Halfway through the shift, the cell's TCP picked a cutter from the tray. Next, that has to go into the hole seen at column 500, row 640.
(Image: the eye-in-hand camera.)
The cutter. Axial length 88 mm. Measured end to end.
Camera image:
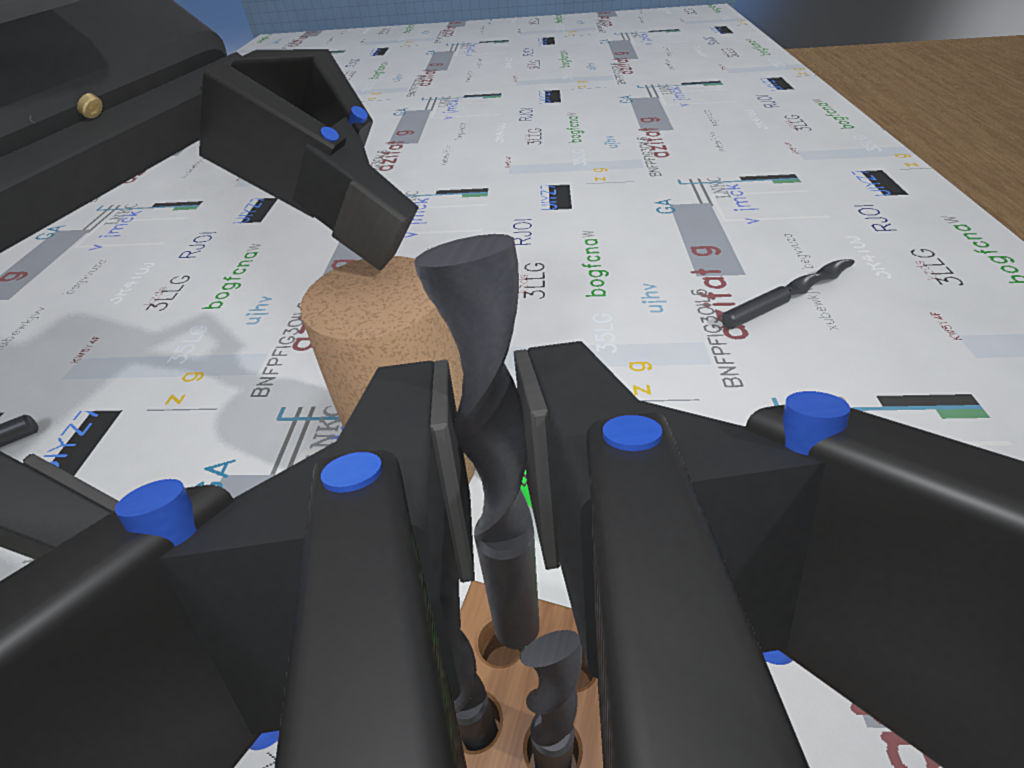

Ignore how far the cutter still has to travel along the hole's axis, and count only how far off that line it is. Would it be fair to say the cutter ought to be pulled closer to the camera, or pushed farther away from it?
pushed

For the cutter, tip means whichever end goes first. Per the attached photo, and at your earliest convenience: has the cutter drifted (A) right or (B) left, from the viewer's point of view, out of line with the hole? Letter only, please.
A

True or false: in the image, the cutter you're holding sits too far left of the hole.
False

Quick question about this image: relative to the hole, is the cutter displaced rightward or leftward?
It's displaced rightward.
